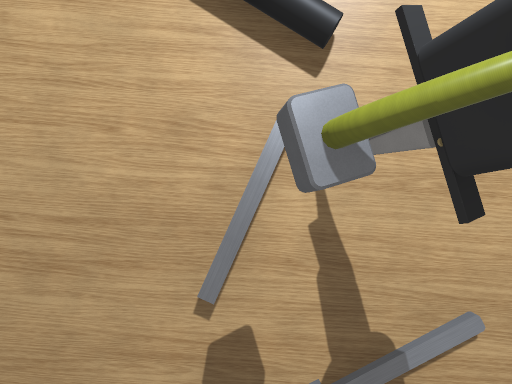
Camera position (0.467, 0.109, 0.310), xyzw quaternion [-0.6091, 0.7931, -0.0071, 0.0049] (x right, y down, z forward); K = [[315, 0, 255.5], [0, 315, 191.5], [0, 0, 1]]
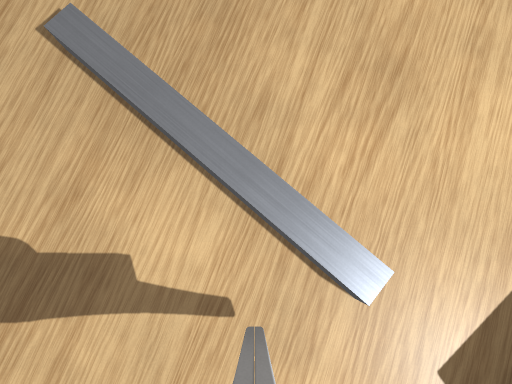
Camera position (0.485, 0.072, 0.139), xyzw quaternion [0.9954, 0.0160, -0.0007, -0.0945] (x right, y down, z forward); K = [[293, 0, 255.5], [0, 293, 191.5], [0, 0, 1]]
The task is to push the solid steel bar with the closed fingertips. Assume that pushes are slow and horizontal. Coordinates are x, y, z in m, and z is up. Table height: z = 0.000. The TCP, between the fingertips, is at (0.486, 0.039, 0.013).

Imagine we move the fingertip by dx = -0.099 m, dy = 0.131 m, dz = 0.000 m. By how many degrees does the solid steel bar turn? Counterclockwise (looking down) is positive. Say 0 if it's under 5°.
0

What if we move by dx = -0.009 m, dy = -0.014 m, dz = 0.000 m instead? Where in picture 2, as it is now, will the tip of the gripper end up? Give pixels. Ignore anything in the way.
(231, 369)

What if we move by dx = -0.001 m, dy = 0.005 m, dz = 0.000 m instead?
(252, 318)

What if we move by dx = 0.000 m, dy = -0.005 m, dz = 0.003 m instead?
(254, 350)
